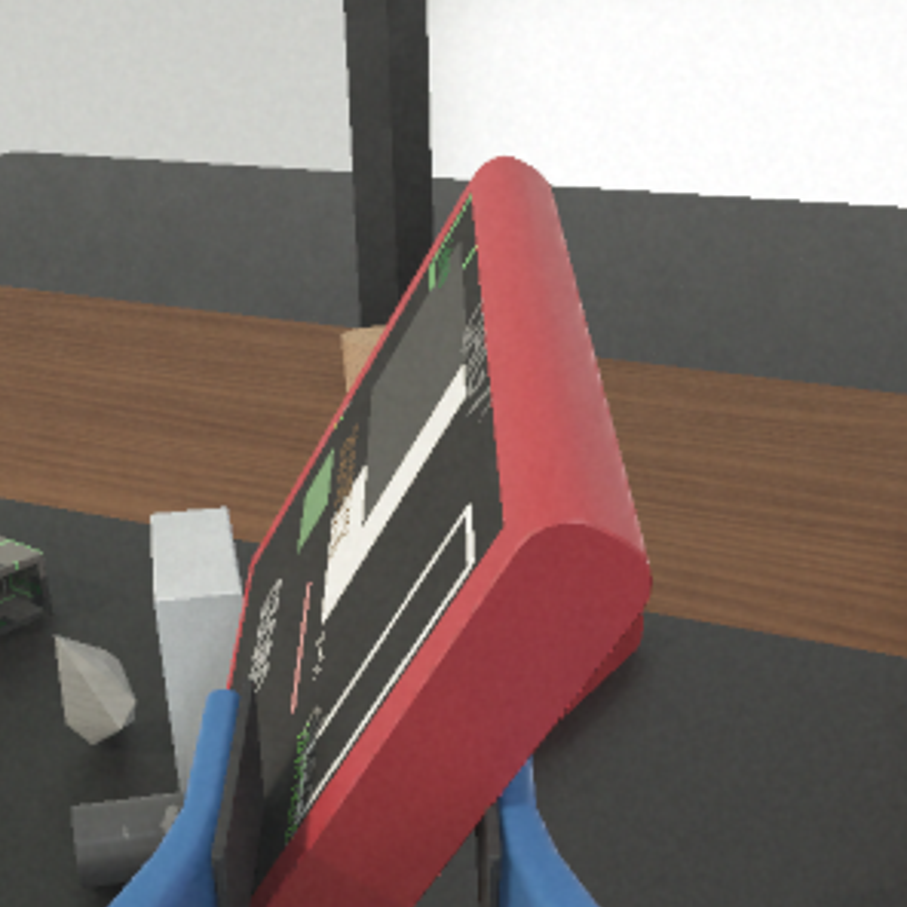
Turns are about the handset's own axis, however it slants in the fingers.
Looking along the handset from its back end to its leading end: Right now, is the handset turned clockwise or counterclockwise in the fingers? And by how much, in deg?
30.0 degrees clockwise

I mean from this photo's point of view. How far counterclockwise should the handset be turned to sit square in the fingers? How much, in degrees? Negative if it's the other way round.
30.0

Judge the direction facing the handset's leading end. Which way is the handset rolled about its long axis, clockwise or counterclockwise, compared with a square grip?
Counterclockwise

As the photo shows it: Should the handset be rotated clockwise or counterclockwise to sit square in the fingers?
Counterclockwise
